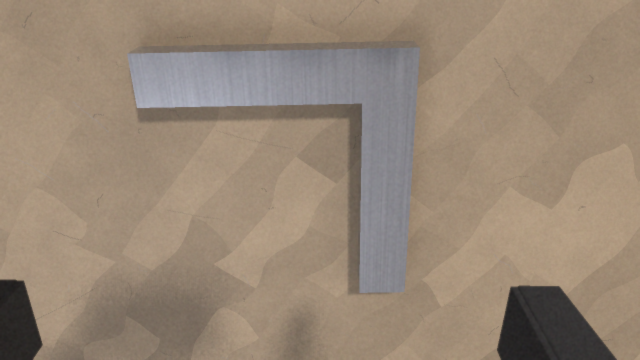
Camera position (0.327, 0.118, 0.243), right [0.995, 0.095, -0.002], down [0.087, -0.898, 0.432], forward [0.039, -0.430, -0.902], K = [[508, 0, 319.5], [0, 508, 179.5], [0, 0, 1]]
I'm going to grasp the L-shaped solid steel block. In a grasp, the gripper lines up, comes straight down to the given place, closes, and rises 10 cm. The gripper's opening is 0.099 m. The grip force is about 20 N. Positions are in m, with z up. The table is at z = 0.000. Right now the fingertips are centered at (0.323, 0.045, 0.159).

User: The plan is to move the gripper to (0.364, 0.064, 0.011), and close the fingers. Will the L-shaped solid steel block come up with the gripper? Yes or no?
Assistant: No

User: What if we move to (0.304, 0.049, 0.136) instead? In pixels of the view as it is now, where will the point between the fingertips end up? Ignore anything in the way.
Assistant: (204, 232)

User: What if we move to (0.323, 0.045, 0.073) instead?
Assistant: (290, 157)

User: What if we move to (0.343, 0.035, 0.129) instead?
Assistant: (350, 274)
